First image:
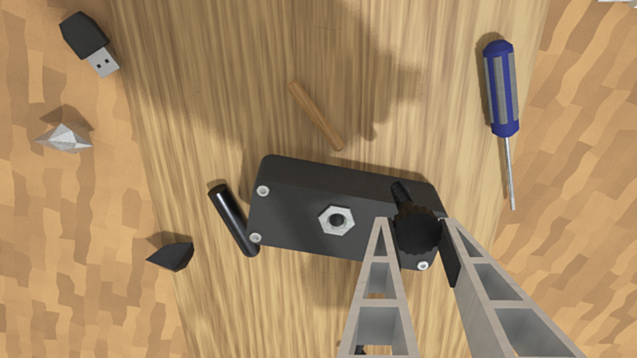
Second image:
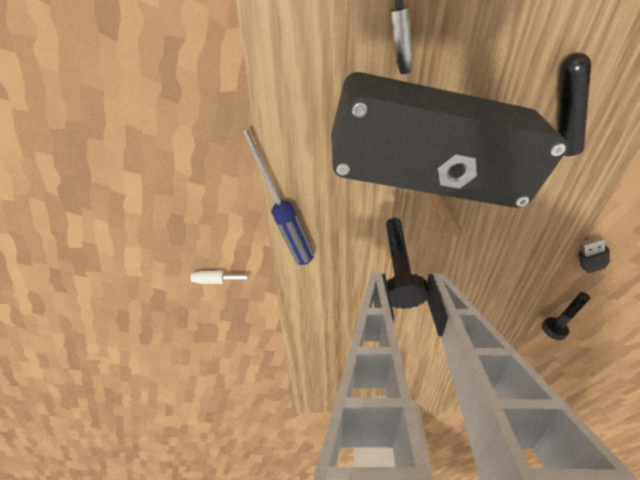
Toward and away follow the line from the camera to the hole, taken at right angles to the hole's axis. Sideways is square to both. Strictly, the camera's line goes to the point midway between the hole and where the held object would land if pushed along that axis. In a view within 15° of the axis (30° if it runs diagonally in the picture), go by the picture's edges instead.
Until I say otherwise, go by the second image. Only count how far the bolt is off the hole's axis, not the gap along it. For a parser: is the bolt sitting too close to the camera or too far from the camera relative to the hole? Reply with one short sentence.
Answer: It is too far from the camera.
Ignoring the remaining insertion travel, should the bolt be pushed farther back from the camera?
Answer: No.
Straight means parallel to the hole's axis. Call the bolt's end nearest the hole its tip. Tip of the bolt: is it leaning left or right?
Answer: Right.
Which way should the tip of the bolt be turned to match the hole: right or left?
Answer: Left
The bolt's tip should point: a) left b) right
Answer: a
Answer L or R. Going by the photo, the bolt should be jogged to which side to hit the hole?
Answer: R
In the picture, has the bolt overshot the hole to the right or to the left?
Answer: It has overshot to the left.
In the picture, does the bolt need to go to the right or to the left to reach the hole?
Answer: It needs to go to the right.
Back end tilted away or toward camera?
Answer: away
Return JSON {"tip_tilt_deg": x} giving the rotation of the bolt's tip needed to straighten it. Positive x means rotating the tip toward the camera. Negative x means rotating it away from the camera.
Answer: {"tip_tilt_deg": -6}
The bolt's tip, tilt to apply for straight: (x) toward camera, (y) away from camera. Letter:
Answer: y
